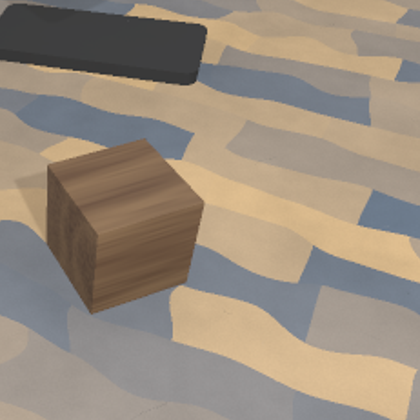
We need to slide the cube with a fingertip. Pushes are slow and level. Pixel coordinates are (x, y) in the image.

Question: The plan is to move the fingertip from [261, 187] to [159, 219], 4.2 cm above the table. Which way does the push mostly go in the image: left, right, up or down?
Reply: left

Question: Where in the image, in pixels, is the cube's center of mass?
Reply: [118, 224]

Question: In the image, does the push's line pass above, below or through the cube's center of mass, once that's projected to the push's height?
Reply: Below it

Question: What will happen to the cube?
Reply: It slides, and turns clockwise by about 30° (seen from above).
